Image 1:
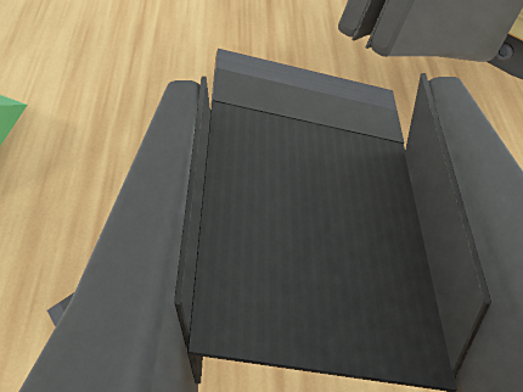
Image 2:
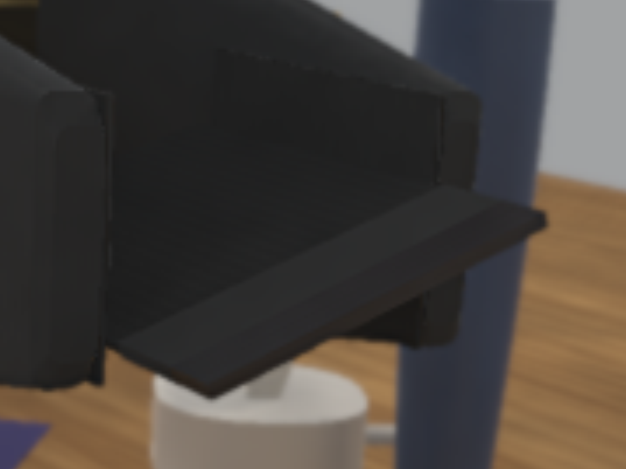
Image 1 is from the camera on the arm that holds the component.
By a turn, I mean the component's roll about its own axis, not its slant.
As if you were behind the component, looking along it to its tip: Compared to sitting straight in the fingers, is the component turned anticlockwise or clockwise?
Clockwise
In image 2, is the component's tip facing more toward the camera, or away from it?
Toward
